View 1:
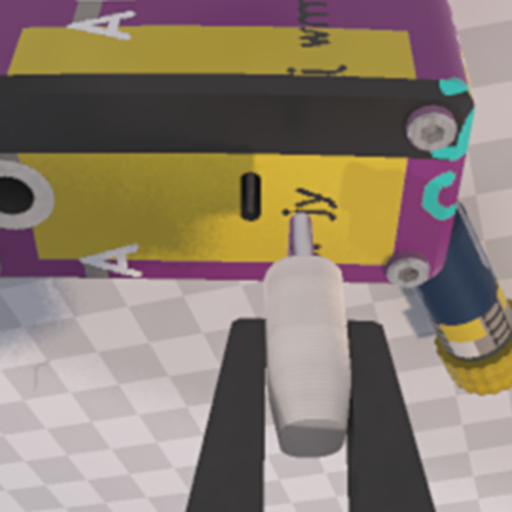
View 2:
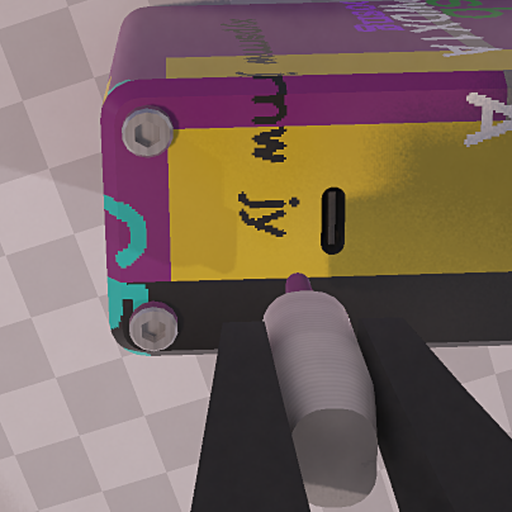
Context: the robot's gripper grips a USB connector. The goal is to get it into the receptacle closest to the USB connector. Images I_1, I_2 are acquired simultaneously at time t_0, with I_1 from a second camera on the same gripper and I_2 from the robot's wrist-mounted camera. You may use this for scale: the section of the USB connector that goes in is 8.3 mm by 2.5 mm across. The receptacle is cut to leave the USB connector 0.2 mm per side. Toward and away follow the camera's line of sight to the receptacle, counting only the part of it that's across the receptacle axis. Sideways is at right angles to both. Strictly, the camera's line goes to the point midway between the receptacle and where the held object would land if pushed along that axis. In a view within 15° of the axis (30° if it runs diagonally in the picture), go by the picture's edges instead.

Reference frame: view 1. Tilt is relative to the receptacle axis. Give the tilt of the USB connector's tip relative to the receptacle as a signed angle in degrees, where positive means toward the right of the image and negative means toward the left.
-2°
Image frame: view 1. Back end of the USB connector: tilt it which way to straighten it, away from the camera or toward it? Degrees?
Toward the camera, 5°
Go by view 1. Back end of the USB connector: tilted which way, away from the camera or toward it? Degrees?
Away from the camera, 5°
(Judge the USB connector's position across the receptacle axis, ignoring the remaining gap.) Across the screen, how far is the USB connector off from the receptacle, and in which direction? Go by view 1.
6 mm to the right
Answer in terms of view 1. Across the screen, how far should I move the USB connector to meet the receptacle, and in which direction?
6 mm to the left
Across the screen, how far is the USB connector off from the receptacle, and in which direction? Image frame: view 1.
6 mm to the right
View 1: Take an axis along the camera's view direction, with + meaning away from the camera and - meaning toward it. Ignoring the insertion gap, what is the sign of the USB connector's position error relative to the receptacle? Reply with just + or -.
-
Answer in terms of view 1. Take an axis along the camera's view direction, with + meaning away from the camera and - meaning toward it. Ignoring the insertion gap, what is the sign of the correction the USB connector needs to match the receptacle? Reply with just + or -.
+
